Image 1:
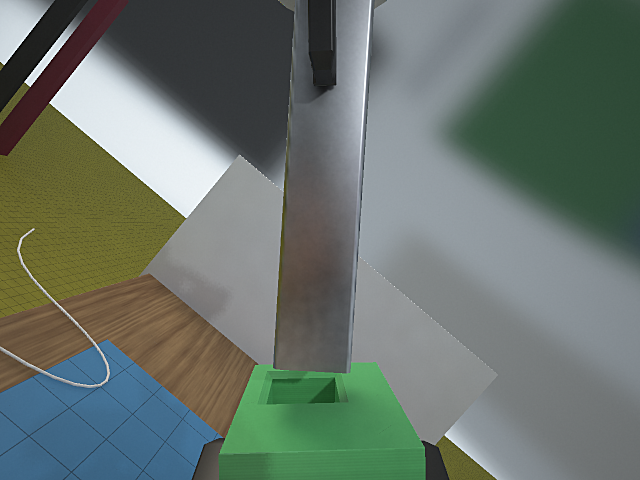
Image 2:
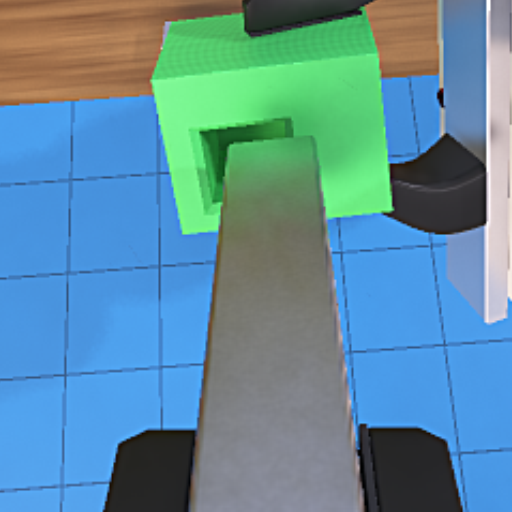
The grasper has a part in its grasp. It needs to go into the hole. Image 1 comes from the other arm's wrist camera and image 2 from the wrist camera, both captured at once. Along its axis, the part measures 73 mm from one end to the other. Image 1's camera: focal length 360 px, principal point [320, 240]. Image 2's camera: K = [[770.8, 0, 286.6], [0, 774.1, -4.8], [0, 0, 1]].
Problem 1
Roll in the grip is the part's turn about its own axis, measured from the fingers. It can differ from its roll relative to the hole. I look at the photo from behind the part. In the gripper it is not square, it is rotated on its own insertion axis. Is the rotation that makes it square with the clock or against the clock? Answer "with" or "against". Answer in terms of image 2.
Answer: with

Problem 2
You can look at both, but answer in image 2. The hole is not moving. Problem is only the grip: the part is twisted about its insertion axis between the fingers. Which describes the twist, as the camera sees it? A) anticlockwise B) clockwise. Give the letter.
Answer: A

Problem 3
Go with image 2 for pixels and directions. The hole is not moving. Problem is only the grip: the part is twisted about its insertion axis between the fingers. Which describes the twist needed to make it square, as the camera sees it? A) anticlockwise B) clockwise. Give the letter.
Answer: B

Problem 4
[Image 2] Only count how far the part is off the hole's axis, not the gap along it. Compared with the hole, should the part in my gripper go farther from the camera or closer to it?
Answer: It should go farther from the camera.

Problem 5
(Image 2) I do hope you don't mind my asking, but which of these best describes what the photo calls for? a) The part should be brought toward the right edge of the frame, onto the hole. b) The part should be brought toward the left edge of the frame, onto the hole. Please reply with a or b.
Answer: b

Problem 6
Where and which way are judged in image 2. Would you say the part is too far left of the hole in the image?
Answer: No

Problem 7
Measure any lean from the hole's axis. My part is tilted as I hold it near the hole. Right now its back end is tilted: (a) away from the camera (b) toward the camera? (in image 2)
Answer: b

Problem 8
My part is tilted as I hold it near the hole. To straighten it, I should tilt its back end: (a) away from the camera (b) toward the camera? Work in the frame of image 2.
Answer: a

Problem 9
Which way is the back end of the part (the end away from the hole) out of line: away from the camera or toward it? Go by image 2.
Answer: Toward it
